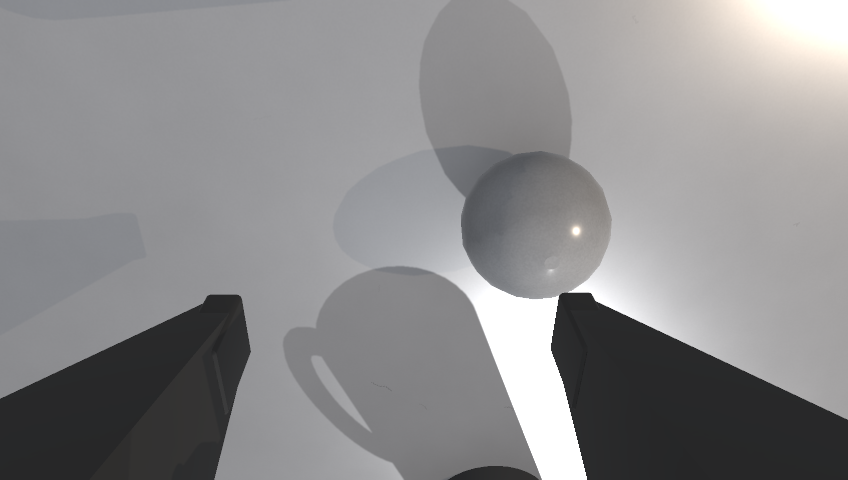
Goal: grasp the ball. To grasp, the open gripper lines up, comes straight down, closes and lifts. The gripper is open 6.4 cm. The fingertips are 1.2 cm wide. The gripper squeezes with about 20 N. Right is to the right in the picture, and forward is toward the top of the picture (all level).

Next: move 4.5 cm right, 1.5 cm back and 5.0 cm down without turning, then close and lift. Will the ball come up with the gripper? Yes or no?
No

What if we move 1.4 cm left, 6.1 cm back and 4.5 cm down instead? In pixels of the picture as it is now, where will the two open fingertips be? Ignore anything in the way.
(268, 390) and (460, 387)

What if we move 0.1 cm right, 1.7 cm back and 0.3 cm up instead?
(260, 395) and (551, 392)

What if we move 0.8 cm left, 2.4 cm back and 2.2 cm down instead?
(250, 348) and (492, 346)

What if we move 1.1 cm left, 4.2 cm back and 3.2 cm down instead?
(258, 374) and (474, 371)
